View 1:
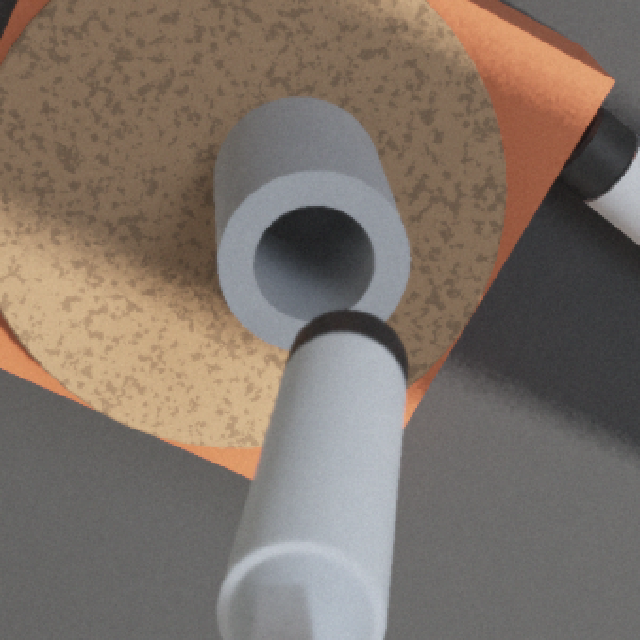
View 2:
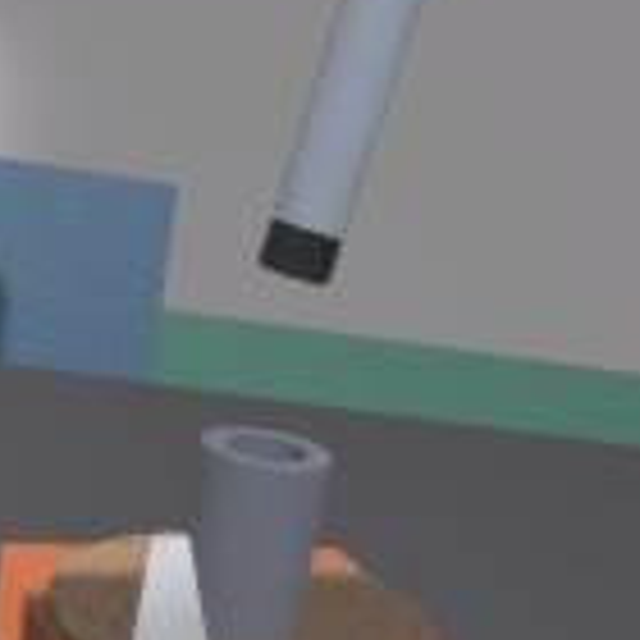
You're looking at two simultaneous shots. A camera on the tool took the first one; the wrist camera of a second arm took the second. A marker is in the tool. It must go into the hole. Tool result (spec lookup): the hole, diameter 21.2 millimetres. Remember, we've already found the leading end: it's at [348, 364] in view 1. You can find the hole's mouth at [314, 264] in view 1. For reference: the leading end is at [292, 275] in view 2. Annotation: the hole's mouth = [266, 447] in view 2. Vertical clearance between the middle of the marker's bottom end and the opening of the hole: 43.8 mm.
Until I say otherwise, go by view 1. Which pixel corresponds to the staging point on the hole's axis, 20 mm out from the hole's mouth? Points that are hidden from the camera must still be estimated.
[322, 306]
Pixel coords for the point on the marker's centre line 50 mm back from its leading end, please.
[321, 505]
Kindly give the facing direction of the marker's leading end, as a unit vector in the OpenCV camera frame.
[0.10, -0.40, 0.91]
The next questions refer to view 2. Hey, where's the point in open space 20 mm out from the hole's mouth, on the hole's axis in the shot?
[280, 371]
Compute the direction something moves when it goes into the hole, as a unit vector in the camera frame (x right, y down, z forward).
[-0.15, 0.94, 0.32]
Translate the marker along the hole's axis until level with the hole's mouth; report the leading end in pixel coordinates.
[261, 448]
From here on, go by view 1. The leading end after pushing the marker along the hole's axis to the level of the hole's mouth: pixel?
[326, 264]
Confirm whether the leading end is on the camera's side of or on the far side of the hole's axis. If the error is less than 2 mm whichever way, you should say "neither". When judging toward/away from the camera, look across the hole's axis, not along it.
neither
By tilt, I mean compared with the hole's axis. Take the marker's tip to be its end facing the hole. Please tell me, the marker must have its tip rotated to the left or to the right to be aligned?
To the left.
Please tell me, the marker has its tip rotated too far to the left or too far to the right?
Too far to the right.
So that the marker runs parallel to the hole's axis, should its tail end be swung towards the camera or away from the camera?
away
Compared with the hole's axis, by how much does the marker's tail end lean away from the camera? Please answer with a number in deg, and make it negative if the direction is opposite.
-5
